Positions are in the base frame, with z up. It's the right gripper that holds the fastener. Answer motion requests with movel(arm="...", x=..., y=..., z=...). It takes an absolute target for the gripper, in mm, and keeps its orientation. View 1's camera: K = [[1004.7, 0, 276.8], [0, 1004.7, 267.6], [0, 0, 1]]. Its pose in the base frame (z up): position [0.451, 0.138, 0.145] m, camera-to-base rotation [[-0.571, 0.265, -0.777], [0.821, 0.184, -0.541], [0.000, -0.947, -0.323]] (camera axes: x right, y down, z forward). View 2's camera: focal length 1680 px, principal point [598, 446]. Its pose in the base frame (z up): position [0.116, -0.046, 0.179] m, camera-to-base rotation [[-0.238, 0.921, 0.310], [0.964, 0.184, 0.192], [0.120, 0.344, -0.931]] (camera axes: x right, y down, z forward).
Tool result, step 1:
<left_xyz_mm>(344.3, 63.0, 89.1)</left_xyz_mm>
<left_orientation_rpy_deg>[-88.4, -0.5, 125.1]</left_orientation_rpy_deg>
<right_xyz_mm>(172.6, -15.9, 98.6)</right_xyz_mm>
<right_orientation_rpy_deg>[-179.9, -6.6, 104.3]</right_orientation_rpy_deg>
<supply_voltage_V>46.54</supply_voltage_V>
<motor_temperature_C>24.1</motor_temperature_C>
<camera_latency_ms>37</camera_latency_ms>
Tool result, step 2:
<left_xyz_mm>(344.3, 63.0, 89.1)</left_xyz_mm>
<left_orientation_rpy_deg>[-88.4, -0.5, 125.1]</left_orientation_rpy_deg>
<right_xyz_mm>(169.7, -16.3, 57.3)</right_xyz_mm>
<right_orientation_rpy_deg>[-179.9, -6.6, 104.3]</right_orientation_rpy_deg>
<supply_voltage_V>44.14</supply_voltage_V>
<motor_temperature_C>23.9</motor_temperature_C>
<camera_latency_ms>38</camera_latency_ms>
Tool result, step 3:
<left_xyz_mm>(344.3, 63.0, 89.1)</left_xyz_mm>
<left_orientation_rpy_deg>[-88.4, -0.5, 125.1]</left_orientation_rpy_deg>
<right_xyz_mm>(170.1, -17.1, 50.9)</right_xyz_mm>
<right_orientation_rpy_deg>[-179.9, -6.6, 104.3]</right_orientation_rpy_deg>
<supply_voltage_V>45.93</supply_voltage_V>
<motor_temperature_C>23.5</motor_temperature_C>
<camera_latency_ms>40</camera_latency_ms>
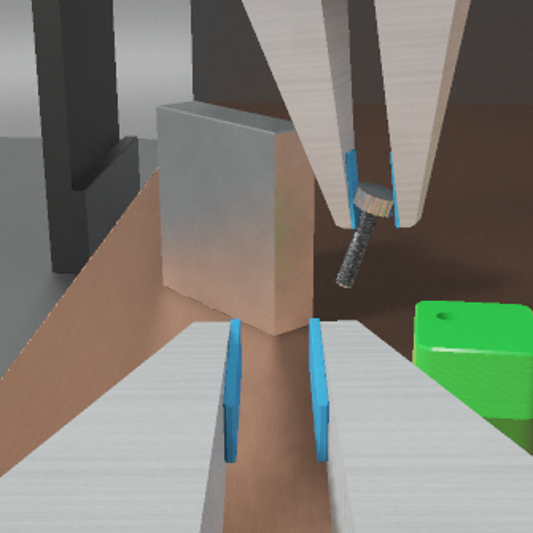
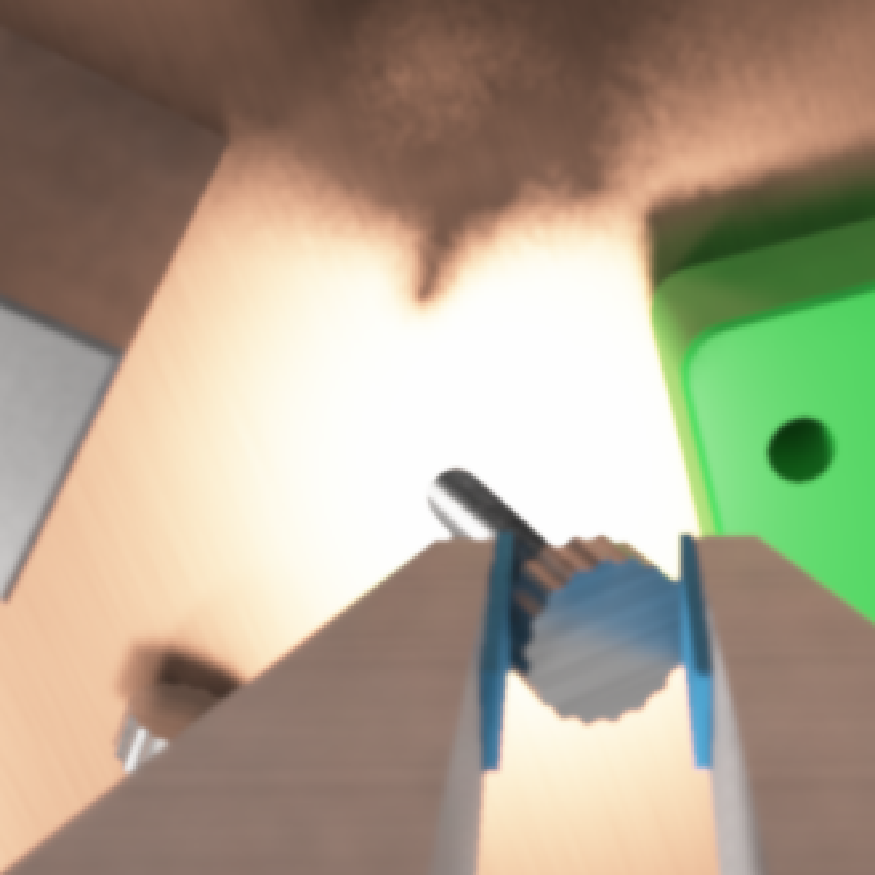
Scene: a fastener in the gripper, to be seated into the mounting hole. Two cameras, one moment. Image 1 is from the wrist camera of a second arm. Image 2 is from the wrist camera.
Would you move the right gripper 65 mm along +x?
movel(arm="right", x=235.1, y=-17.1, z=50.9)
